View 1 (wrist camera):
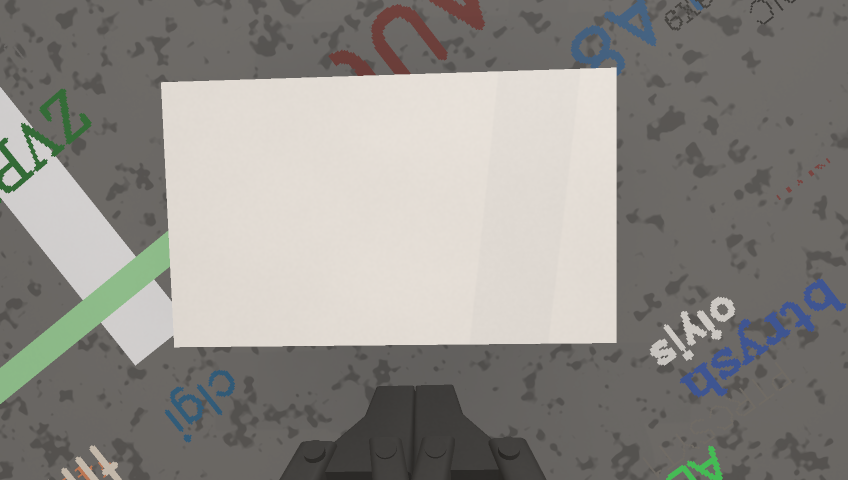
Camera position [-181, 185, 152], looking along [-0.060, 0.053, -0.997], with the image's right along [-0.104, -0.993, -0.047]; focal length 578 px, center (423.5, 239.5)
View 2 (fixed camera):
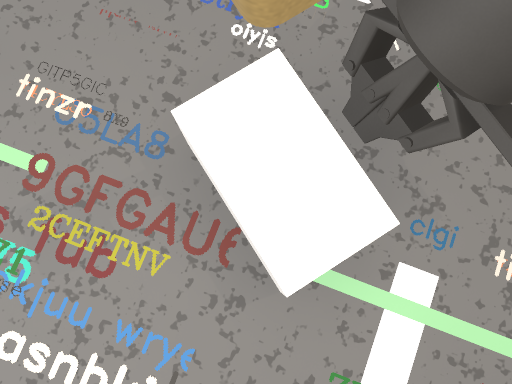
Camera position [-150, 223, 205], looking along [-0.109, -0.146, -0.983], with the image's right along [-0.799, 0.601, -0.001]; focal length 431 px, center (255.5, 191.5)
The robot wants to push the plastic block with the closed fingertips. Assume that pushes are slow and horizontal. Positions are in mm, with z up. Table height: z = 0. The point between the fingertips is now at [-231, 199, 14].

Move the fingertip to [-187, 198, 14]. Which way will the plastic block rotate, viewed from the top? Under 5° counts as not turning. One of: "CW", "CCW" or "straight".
straight

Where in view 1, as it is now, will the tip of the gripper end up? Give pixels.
[400, 231]

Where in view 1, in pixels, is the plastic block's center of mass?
[398, 210]

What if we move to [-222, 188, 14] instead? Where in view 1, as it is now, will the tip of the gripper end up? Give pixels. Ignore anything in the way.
[459, 368]
